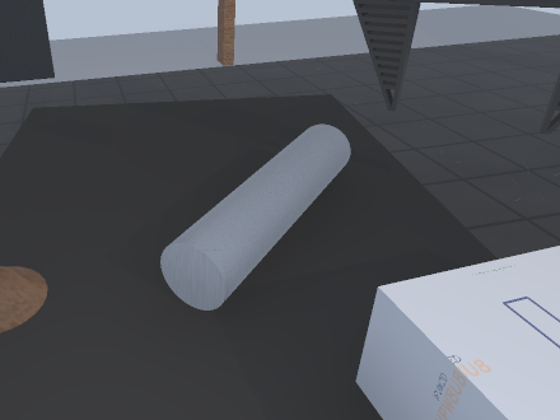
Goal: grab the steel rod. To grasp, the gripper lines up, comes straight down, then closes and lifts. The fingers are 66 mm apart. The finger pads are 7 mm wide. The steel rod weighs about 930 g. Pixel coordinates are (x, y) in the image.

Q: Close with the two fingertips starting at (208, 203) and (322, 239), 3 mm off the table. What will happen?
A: It's held firmly, and lifts cleanly.
